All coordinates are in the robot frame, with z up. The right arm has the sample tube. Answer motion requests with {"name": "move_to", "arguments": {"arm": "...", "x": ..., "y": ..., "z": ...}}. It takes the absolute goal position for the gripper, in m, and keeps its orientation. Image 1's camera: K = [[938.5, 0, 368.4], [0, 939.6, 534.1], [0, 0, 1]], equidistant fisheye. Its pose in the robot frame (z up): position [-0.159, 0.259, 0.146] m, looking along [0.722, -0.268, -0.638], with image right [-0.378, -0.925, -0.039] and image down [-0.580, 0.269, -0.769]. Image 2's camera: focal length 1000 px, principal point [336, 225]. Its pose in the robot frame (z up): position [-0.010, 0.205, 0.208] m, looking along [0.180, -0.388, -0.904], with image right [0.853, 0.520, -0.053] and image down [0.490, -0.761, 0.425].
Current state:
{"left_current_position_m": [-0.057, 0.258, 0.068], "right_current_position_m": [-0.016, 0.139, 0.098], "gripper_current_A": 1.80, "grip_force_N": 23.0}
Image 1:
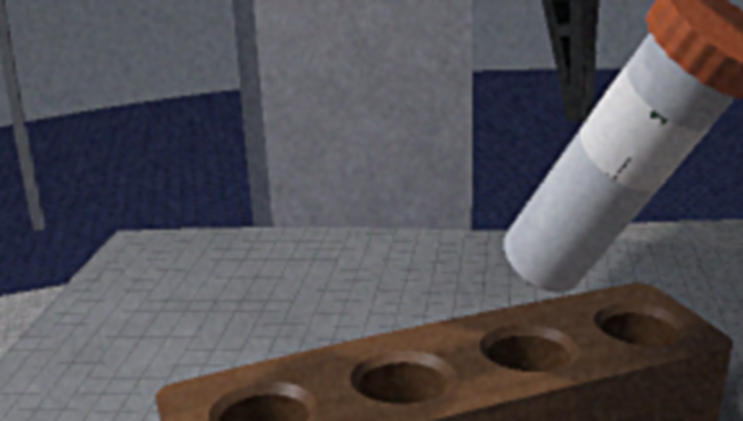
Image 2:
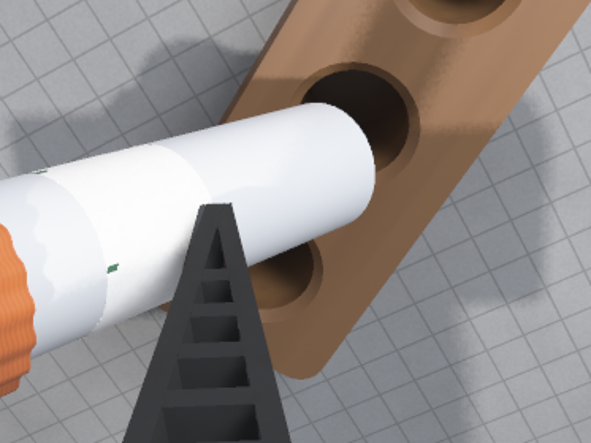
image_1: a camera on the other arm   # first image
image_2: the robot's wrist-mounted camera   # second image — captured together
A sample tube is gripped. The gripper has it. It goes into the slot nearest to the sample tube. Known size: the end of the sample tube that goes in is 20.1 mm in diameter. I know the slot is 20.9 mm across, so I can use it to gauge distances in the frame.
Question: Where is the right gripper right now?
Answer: [-0.016, 0.139, 0.098]

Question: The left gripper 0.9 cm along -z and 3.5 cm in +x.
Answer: {"name": "move_to", "arguments": {"arm": "left", "x": -0.022, "y": 0.258, "z": 0.059}}
